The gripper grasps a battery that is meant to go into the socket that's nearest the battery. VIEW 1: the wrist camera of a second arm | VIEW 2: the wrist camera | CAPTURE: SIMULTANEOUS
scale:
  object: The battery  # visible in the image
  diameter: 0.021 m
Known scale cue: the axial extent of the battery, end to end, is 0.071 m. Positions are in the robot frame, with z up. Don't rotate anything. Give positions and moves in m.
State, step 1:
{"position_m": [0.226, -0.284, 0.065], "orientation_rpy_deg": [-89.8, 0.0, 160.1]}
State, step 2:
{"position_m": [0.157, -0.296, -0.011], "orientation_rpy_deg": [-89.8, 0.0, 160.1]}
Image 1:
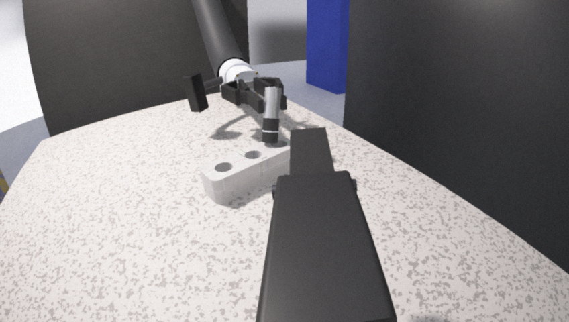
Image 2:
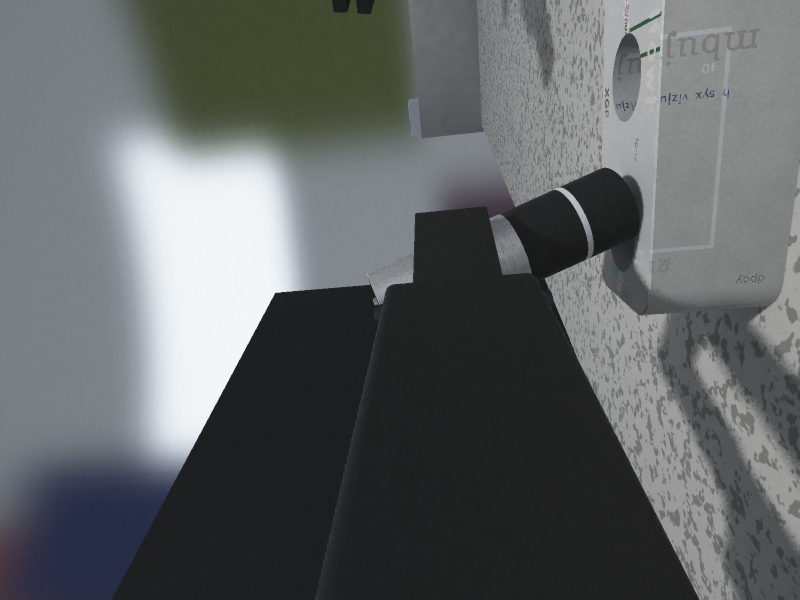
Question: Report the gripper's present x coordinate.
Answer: 0.157 m

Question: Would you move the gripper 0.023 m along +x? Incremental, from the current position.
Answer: [0.023, 0.000, 0.000]
